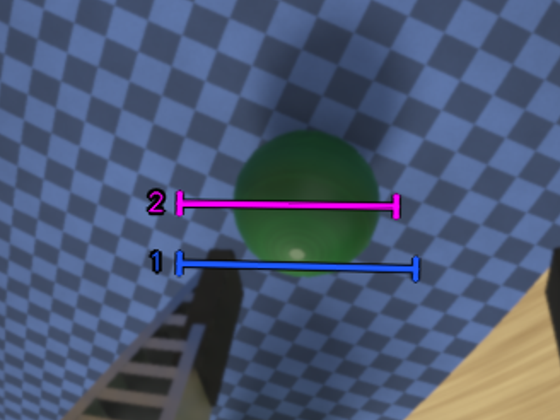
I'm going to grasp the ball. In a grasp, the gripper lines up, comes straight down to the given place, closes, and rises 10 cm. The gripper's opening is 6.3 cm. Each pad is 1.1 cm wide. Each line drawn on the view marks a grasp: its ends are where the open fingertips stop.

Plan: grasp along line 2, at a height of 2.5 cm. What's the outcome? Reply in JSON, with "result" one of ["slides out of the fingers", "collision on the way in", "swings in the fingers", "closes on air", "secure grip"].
{"result": "secure grip"}
